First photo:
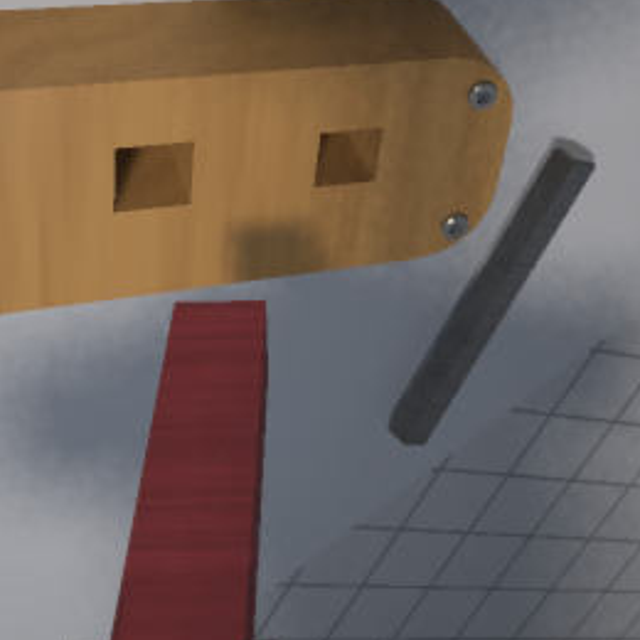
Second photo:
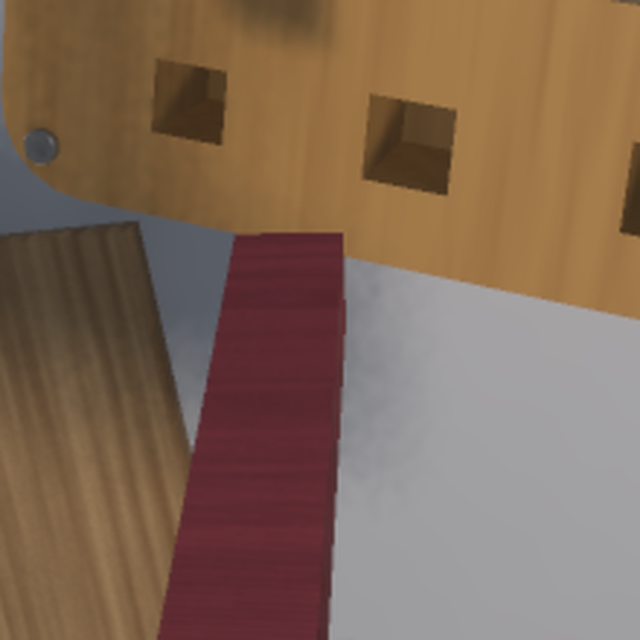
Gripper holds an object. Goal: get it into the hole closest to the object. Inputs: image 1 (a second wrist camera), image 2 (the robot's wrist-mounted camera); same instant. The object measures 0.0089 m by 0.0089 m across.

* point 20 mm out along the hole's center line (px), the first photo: (191, 286)
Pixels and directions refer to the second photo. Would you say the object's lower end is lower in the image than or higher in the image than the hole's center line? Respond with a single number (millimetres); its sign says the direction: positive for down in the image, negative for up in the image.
2.5
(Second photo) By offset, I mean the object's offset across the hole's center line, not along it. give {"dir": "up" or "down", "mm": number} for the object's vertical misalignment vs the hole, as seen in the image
{"dir": "down", "mm": 2.5}
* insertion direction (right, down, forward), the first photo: [-0.33, -0.55, 0.77]
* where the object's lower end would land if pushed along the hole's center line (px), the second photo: (401, 167)
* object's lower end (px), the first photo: (222, 339)
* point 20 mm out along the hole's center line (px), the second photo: (343, 207)
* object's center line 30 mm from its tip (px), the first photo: (195, 562)
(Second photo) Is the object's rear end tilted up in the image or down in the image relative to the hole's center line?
down
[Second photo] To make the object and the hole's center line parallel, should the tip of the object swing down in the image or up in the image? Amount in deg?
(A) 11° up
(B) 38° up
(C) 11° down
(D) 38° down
C
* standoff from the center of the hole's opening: 31.0 mm
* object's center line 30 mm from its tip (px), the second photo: (260, 540)
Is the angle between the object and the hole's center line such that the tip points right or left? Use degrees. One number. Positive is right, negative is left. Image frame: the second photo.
-17
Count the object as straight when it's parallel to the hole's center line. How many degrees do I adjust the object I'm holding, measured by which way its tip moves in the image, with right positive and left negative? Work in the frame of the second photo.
17°
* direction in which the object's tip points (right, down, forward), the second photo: [-0.04, -0.40, 0.91]
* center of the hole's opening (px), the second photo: (408, 145)
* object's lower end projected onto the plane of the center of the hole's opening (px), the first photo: (158, 159)
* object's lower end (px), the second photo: (291, 278)
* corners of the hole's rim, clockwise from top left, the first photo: (114, 148), (194, 141), (190, 204), (113, 212)
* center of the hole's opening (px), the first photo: (153, 177)
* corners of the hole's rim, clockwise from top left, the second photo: (370, 93), (457, 110), (447, 196), (361, 179)
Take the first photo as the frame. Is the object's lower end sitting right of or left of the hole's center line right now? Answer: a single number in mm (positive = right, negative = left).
1.2
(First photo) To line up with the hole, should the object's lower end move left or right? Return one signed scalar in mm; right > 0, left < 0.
-1.2
